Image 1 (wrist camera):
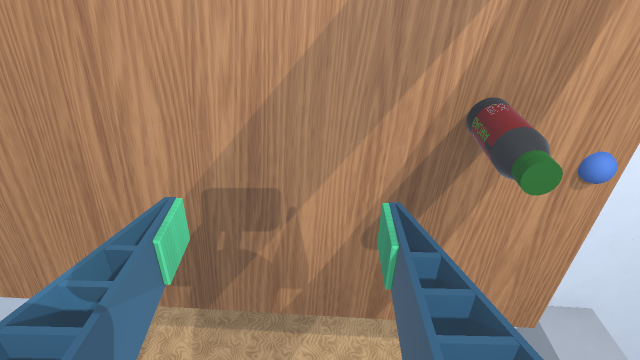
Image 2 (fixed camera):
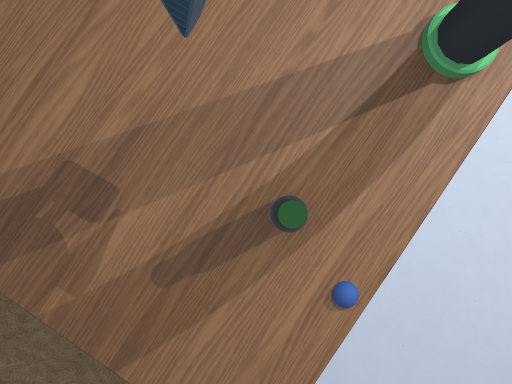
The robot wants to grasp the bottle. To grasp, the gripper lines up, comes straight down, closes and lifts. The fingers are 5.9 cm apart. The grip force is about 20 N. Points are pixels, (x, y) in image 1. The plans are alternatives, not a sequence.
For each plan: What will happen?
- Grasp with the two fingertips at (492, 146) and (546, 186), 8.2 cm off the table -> It's held firmly, and lifts cleanly.
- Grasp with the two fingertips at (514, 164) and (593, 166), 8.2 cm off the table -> A finger hits the bottle on the way in.
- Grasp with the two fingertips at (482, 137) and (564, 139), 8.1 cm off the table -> A finger catches its edge, and pushes it aside.
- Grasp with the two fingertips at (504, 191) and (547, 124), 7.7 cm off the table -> It's held firmly, and lifts cleanly.
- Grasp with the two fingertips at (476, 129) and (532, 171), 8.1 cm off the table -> A finger hits the bottle on the way in.
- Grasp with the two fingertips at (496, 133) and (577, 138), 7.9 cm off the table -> It slips out as the fingers close.
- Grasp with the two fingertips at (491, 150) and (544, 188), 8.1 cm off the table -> It's held firmly, and lifts cleanly.
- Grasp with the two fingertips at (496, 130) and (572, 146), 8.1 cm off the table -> It slips out as the fingers close.
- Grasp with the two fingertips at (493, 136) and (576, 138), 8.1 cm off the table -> It slips out as the fingers close.
